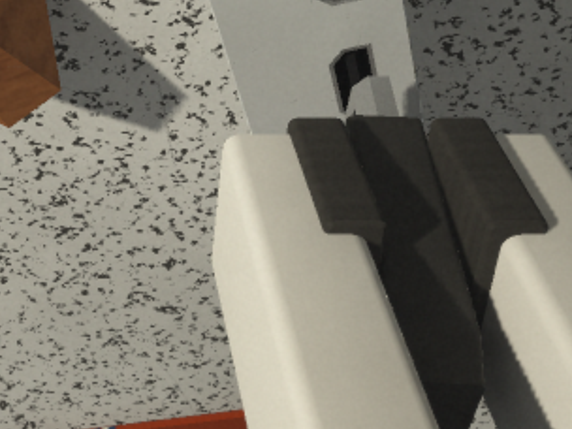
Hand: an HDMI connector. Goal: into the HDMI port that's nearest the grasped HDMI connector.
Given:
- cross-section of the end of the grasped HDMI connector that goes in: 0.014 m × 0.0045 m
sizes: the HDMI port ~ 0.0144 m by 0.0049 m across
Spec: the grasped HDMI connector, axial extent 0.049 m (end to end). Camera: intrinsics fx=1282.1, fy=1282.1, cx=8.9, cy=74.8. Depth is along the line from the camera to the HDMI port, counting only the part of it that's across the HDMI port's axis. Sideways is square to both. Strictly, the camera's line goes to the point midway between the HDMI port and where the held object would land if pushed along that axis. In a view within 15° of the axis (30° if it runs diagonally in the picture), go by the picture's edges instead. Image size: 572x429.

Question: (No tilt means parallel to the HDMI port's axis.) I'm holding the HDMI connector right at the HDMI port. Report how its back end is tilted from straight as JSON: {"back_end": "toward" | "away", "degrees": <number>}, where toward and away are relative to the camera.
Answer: {"back_end": "toward", "degrees": 8}
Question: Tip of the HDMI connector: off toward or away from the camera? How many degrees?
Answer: Away, 8°
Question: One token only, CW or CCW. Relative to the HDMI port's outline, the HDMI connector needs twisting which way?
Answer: CCW
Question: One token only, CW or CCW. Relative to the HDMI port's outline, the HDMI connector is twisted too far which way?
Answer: CW
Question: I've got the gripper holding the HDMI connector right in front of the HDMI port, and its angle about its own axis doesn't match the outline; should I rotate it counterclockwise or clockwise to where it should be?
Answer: Rotate it 19° counterclockwise.
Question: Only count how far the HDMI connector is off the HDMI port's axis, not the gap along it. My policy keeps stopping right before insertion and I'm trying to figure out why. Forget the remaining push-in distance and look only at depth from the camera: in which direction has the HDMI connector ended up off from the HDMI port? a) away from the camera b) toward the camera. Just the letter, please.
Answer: b
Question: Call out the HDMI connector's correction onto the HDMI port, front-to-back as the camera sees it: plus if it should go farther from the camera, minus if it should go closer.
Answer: +2.1 mm
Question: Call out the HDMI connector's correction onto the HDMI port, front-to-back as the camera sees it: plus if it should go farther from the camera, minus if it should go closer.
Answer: +2.1 mm
